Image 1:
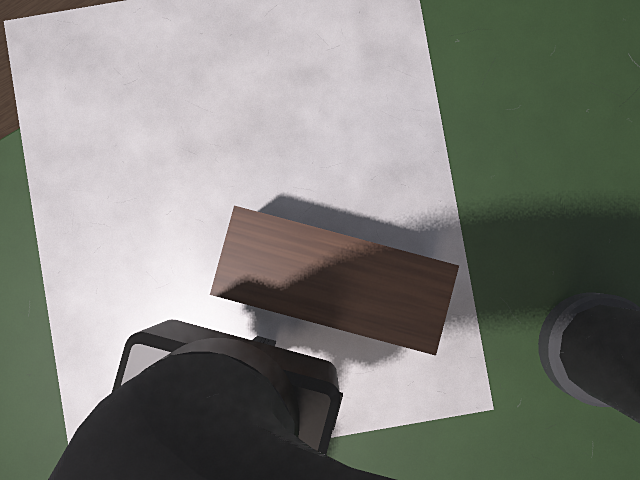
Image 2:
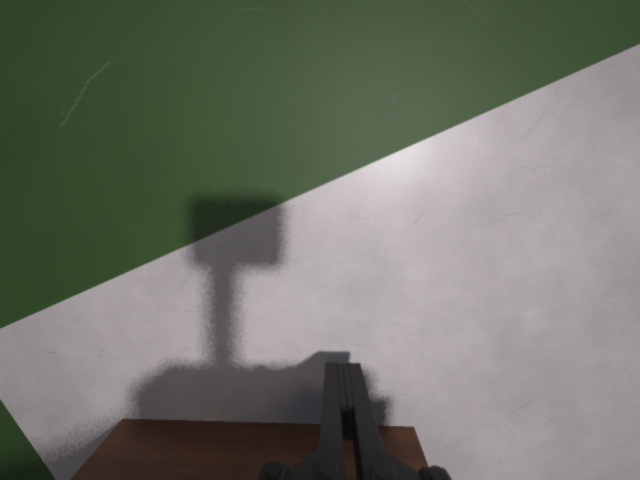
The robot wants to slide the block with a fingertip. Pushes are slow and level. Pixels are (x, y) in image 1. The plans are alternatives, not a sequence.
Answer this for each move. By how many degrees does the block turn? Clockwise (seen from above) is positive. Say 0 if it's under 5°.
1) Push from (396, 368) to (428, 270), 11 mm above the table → -37
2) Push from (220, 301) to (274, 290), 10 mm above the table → 11
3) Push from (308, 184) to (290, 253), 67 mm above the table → -17
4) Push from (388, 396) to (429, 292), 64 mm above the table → -25
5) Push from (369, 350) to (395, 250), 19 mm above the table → -44
